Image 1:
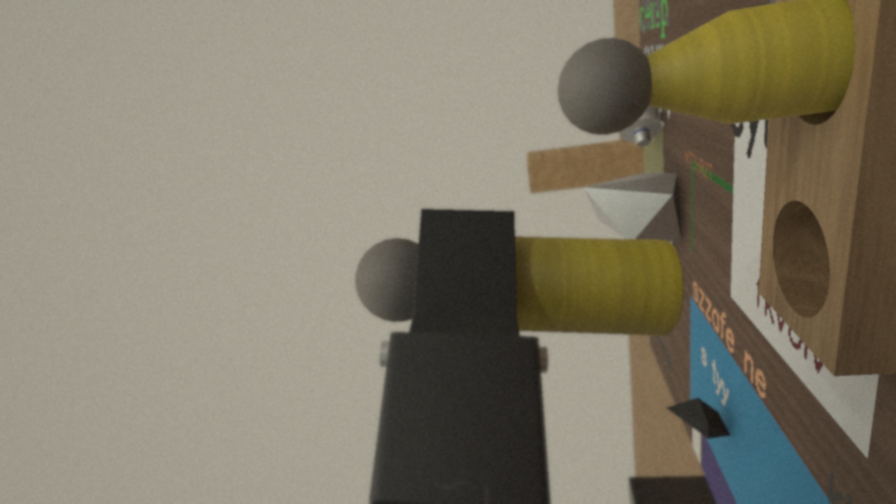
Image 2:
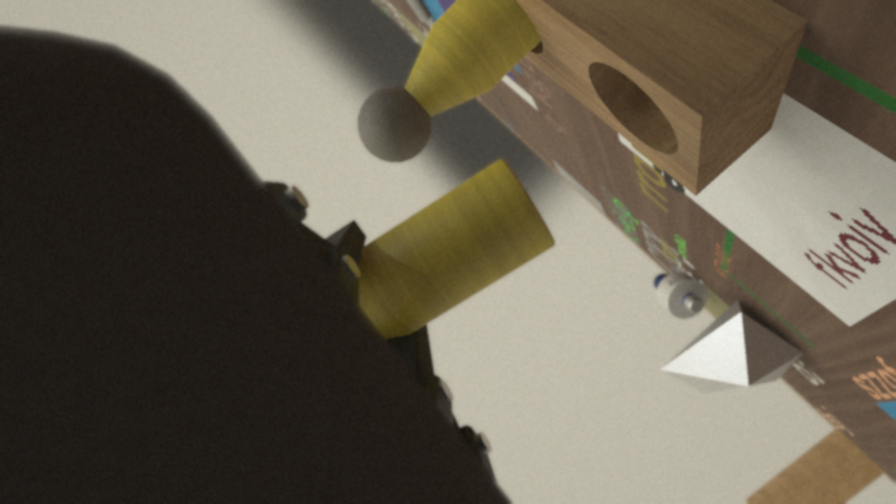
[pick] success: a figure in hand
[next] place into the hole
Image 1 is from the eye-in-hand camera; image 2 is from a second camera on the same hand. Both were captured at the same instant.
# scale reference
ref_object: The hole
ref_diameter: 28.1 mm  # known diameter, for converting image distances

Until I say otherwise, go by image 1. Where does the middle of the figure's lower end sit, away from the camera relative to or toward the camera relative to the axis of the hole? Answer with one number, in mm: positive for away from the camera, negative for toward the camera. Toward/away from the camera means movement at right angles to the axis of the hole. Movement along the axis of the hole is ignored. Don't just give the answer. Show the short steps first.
Image 1: leading end at (665, 287), hole at (798, 258)
Image 2: leading end at (528, 201), hole at (631, 109)
Let g be the gap along the axis, d the offset away from image 1's camera, and s the offset downward in image 1
s ≈ 4.3 mm
In image 1 it looks 27.4 mm out along the axis: 0.92 g + 0.39 d - 0.01 s = 27.4
In image 2 it looks -0.6 mm across the axis (down is positive): 0.78 d + 0.63 s = -0.6
Solving: g = 31.6 mm, d = -4.2 mm
=> -4.2
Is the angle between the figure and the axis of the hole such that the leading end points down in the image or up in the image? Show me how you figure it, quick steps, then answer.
Leading end at (665, 287)
50 mm back along its center line: (457, 281)
If it were straight, that would be at (461, 303)
The difference has a component of 22.3 px up in the image
At about 3.98 px/mm, that's 22.3 / 3.98 = 5.6 mm
Its back end leans asin(5.6 / 50) = 6° that way, so its leading end points down in the image
=> down
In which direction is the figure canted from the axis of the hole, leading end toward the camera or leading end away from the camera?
away
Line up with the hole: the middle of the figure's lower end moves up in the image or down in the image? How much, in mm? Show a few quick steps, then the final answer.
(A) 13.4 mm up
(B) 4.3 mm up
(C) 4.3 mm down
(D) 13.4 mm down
Leading end at (665, 287), hole at (798, 258)
Gap along the axis ≈ 31.6 mm
Pushed straight in, it lands at (809, 276)
Its miss has a component of 18.3 px down in the image
Scale that way ≈ 4.28 px/mm
Offset = 18.3 / 4.28 = 4.3 mm
=> B
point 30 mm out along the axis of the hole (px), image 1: (665, 270)
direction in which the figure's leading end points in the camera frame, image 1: [1.00, 0.03, -0.04]
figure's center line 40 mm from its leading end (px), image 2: (381, 293)
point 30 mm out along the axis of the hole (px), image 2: (534, 199)
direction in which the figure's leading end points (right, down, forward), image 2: [0.84, -0.53, -0.11]
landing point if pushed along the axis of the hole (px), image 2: (635, 101)
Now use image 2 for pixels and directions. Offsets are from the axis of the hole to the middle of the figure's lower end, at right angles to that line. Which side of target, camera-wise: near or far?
Near.
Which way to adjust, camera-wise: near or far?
Far.
